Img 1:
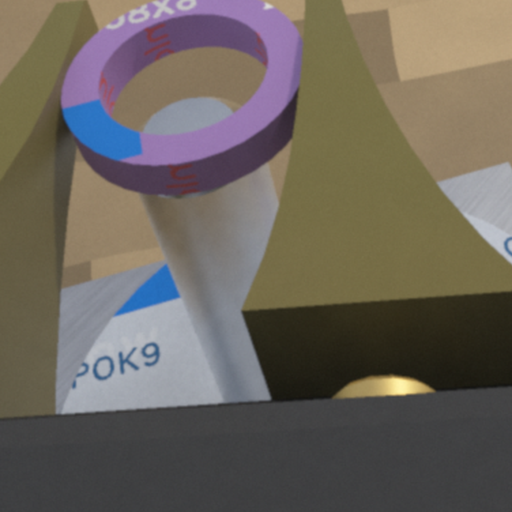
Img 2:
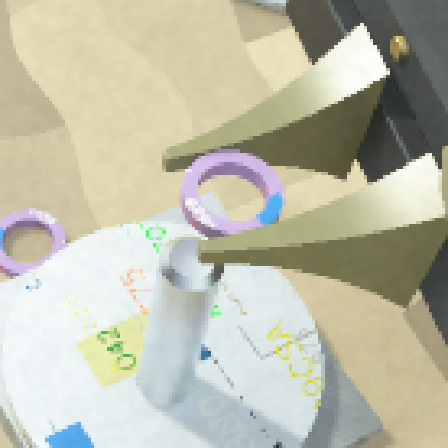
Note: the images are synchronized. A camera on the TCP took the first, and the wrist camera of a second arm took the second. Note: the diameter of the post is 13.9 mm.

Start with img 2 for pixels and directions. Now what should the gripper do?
Move the gripped collar 4.8 mm to the left and 7.4 mm toward the viewer. Then push it straight on.
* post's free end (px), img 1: (188, 132)
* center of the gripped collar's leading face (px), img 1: (193, 103)
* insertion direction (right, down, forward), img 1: [0.12, 0.73, 0.68]
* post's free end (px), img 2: (192, 257)
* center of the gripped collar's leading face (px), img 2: (230, 203)
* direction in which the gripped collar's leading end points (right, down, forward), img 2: [-0.11, 0.53, 0.84]
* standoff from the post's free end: 11.7 mm
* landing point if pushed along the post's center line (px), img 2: (221, 235)
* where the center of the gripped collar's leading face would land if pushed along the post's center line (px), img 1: (221, 189)
